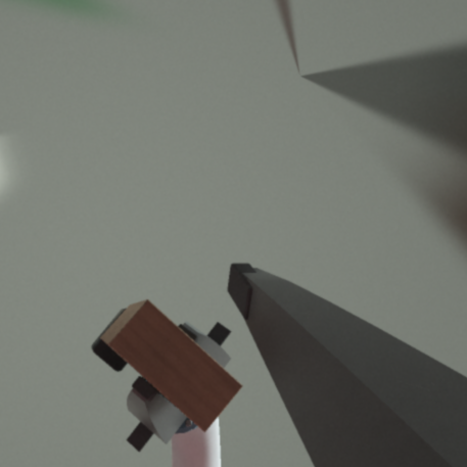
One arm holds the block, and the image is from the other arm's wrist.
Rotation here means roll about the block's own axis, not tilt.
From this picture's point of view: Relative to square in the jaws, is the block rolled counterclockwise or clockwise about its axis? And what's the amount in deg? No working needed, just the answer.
clockwise, 3 deg
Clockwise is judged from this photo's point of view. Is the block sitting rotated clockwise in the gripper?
yes
